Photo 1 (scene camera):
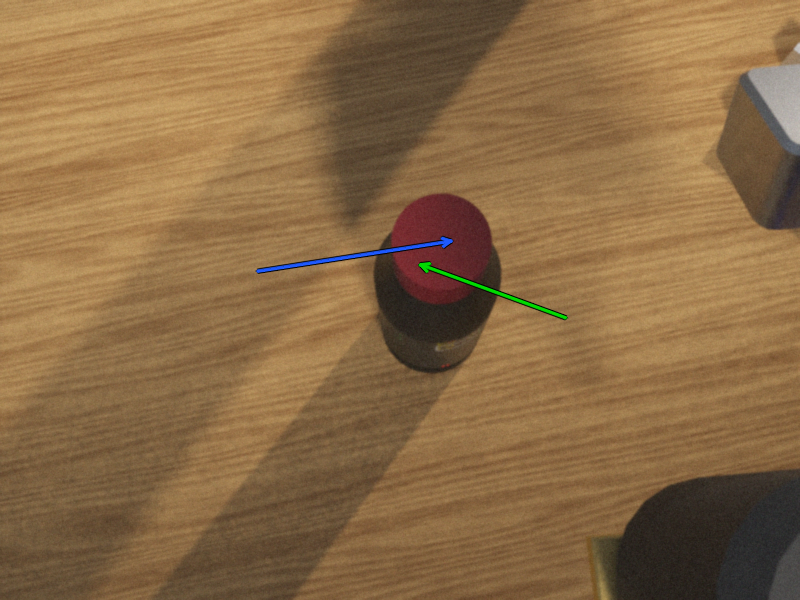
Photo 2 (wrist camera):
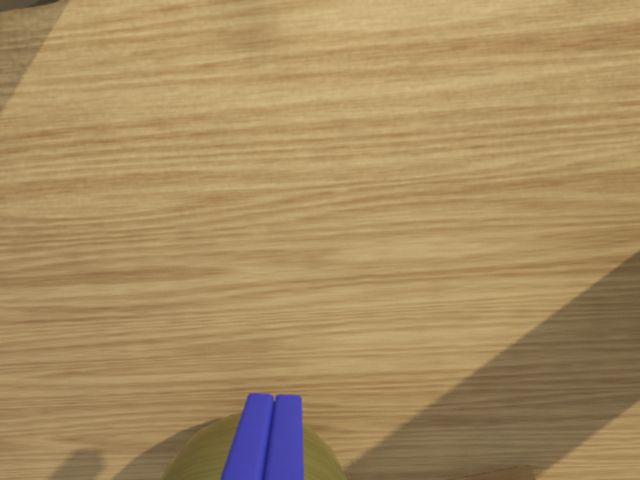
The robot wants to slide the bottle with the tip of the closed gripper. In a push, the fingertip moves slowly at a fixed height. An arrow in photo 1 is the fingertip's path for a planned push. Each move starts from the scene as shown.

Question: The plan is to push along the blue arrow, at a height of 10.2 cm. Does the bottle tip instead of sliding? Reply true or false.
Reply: true

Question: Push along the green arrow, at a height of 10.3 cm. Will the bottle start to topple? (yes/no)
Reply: yes
